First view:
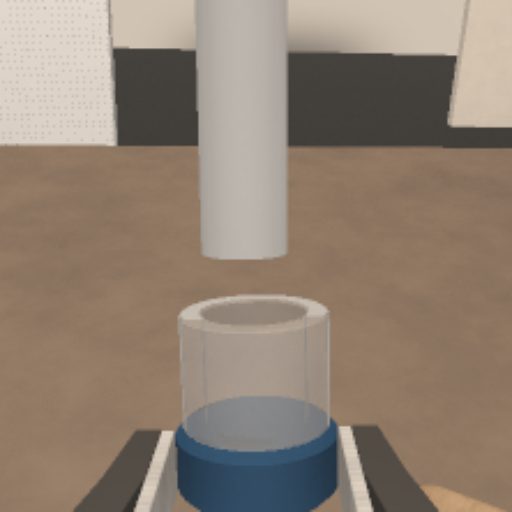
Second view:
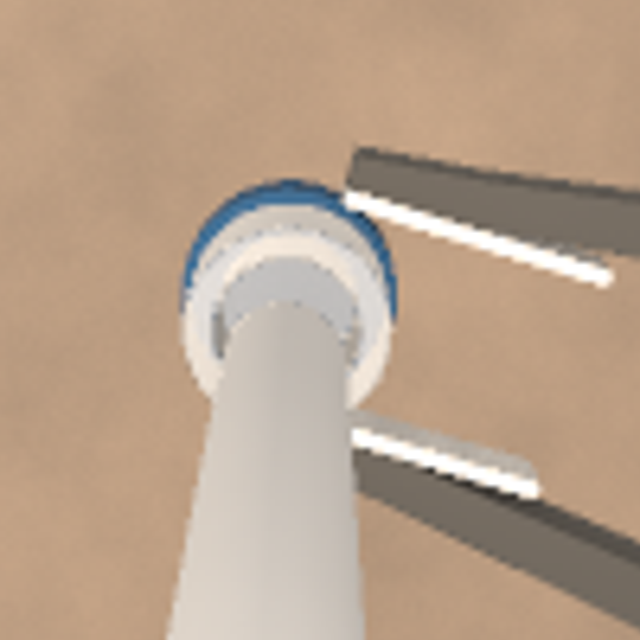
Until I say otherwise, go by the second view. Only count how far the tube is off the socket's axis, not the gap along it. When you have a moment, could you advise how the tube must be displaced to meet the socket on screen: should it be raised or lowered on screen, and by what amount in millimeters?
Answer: Raised, 1.3 mm
